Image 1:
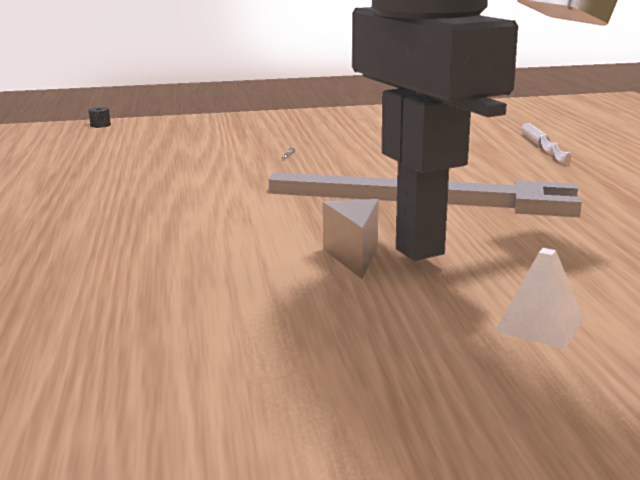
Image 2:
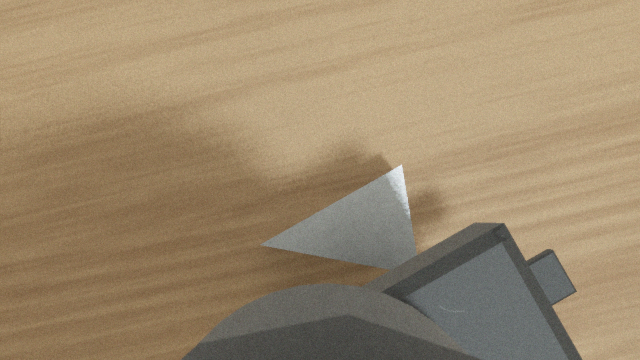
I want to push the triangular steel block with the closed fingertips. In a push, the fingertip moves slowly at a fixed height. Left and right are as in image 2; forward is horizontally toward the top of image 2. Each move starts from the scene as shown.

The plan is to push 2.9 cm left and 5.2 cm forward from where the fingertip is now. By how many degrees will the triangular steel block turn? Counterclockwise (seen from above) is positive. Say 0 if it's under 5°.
-29

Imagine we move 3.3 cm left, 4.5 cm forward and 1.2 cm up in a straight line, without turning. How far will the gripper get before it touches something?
About 2.2 cm

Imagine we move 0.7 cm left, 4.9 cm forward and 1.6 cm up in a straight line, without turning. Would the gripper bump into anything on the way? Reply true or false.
true

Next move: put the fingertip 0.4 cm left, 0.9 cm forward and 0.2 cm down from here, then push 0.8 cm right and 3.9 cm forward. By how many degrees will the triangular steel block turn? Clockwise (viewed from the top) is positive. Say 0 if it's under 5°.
50

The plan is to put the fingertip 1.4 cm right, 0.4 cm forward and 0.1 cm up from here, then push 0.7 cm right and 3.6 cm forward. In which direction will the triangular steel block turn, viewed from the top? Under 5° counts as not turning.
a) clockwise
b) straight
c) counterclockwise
c

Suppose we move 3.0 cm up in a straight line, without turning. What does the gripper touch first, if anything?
Nothing

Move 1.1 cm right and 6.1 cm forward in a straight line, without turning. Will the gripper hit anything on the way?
Yes

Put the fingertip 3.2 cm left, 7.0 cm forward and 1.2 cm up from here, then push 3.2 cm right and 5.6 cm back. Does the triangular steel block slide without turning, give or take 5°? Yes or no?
No

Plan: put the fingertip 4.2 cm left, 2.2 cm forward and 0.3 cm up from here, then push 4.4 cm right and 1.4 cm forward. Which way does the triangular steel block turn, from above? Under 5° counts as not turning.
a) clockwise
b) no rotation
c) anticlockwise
a
